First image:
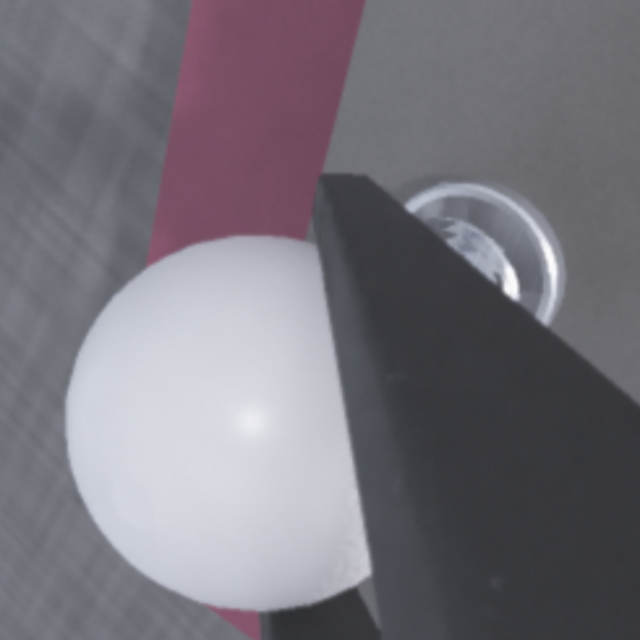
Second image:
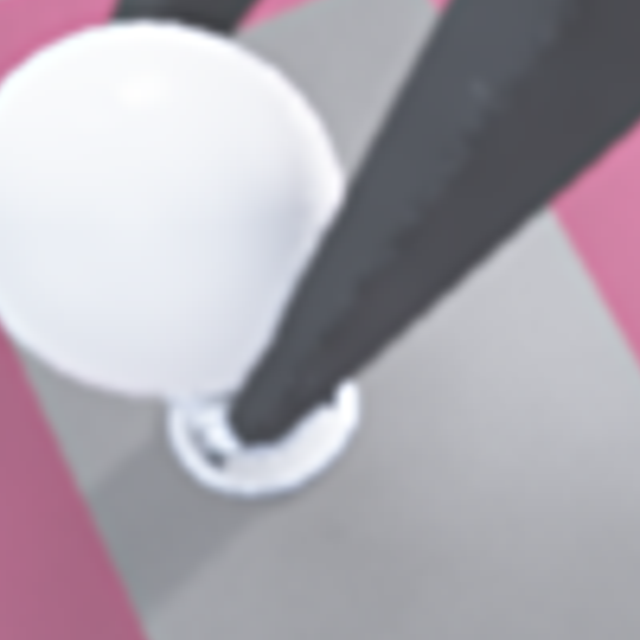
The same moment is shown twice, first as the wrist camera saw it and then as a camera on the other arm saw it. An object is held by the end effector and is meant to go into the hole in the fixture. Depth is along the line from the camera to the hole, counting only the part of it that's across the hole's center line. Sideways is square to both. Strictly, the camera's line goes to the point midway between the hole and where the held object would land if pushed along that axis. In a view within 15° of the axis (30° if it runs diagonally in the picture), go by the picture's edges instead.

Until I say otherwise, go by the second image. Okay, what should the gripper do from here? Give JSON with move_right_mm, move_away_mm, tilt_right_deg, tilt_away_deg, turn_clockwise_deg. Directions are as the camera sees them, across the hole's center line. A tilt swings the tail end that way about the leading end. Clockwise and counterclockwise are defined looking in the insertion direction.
{"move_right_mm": -0.2, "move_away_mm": 0.4, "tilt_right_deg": 0, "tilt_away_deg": 0, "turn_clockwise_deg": 0}
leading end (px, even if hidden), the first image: (452, 285)
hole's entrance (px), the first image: (466, 271)
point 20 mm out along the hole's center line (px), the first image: (370, 336)
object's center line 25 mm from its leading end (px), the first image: (327, 370)
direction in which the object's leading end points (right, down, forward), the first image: [0.71, -0.38, 0.59]
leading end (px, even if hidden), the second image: (256, 395)
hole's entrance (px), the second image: (260, 407)
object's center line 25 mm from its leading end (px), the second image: (193, 280)
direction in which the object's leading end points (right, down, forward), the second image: [0.01, 0.41, 0.91]
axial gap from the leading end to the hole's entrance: 3.2 mm
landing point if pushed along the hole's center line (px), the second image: (264, 409)
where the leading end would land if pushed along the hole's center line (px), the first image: (467, 275)
